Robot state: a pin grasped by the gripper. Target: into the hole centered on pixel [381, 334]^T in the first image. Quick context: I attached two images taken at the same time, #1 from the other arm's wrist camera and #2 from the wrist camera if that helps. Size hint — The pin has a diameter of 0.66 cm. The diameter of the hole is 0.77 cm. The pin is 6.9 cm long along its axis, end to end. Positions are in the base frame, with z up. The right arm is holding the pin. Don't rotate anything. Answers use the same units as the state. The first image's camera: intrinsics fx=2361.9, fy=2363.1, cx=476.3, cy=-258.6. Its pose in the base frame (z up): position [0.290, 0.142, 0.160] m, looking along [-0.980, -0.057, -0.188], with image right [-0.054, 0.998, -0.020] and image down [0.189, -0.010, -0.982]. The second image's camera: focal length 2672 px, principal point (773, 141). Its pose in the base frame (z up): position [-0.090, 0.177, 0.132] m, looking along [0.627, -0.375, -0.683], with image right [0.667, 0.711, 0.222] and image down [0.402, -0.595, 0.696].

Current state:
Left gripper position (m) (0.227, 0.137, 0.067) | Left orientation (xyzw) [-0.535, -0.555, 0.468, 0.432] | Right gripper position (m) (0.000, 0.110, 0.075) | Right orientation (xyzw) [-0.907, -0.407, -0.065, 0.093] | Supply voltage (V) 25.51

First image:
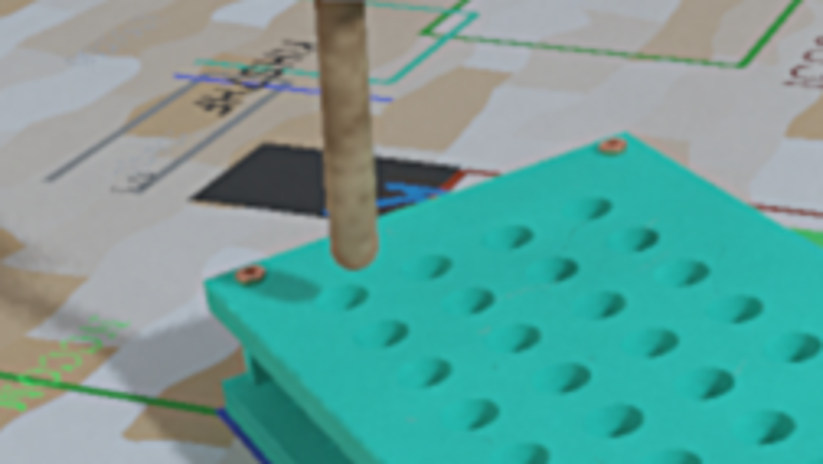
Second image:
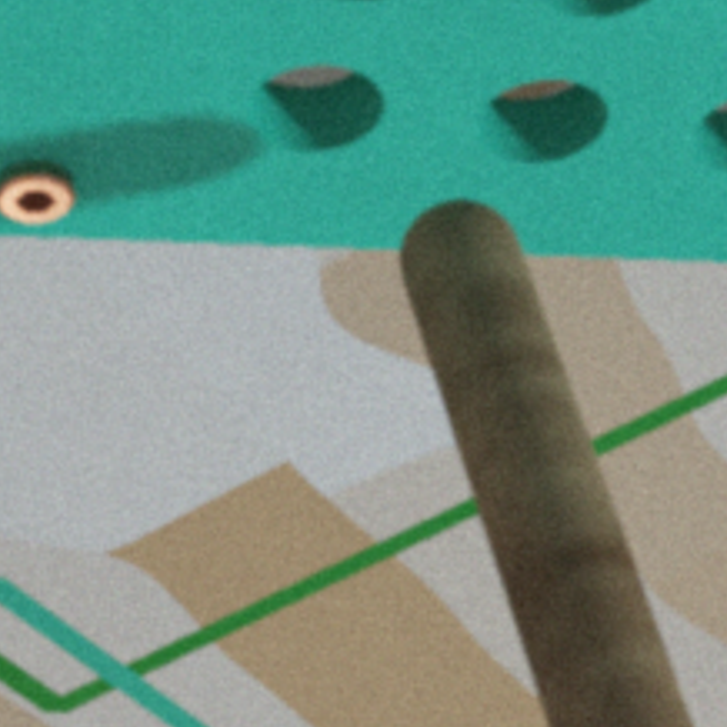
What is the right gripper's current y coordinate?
0.110
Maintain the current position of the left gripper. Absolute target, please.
(0.227, 0.137, 0.067)
